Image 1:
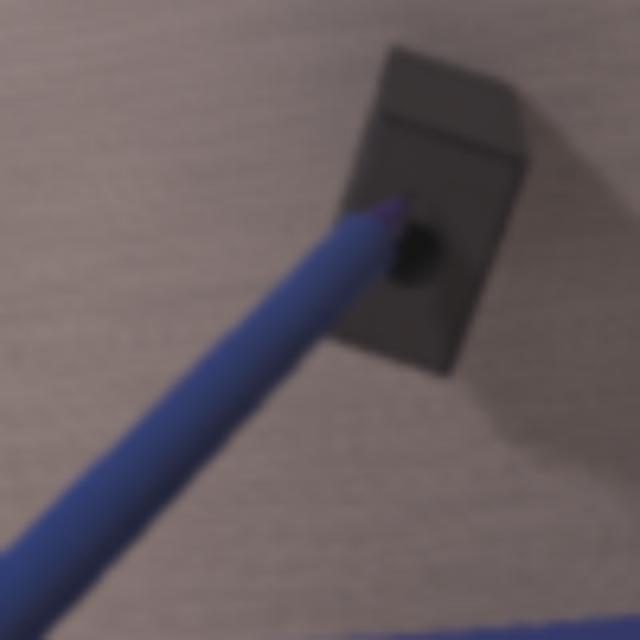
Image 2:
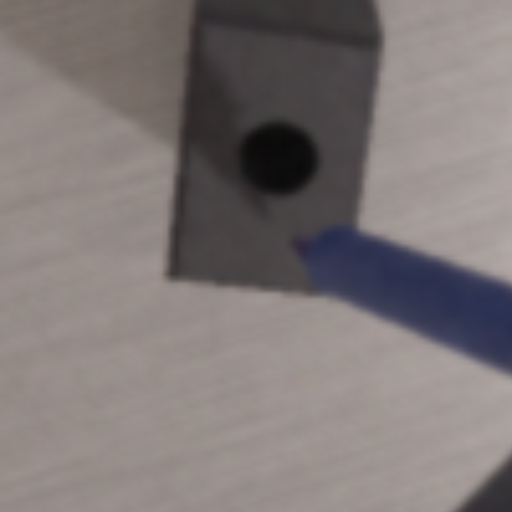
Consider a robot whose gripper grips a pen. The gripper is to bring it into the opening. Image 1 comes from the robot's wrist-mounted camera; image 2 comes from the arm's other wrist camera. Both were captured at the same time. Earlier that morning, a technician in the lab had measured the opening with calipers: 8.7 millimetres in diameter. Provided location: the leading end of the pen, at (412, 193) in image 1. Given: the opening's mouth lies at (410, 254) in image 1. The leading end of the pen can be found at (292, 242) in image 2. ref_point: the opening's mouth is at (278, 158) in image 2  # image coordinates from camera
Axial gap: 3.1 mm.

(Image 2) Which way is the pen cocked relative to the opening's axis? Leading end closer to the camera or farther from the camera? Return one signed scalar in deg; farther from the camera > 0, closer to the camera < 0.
12
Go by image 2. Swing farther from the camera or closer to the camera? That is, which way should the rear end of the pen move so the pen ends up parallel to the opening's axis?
Farther
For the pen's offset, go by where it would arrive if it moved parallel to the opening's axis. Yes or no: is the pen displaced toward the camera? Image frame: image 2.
No
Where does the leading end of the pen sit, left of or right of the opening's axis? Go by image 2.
Right
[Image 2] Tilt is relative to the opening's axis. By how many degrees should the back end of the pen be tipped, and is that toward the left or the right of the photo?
18°, toward the left.
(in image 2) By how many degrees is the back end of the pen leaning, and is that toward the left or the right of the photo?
18°, toward the right.
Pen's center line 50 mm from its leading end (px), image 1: (224, 390)
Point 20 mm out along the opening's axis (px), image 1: (405, 307)
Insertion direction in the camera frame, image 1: [0.26, -0.37, 0.89]
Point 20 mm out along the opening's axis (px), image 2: (280, 220)
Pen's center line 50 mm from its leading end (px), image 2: (478, 316)
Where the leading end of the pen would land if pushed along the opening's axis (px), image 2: (292, 232)
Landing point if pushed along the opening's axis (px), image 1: (412, 187)
